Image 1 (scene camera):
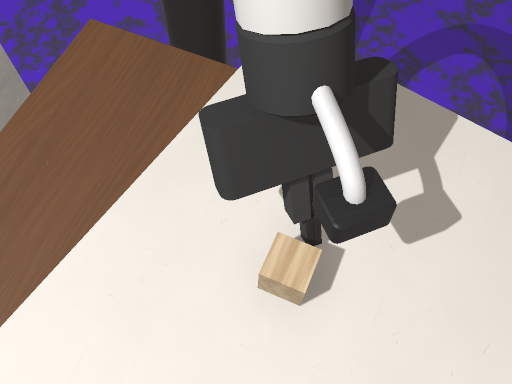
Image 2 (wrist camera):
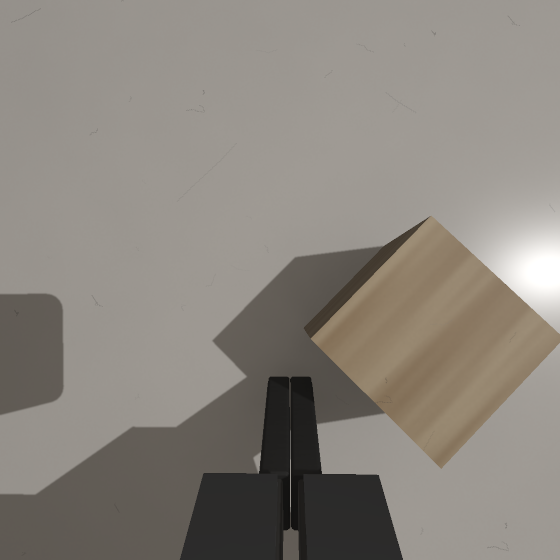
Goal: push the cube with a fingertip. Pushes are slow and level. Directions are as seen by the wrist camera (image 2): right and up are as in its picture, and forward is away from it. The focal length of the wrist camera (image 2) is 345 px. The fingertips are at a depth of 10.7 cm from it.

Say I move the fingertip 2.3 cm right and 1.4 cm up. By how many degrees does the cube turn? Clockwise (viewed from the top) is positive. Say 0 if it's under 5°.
0

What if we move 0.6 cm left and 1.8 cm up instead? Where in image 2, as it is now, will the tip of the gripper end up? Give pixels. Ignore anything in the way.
(271, 342)
